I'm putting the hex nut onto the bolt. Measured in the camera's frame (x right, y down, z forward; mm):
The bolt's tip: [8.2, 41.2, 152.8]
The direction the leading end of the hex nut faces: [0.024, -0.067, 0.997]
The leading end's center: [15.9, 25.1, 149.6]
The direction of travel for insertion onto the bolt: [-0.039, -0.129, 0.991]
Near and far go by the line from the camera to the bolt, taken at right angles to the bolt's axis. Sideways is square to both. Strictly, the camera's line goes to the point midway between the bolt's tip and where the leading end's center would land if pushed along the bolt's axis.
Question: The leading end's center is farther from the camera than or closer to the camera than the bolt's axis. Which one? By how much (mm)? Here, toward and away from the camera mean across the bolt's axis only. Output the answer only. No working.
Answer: 13.1 mm closer
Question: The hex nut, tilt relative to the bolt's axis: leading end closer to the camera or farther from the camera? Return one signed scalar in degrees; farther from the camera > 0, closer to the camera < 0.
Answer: 5
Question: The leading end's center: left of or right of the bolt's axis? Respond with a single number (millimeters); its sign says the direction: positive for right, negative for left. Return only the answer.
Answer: 12.4
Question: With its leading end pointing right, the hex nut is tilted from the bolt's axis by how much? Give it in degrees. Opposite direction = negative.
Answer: 2
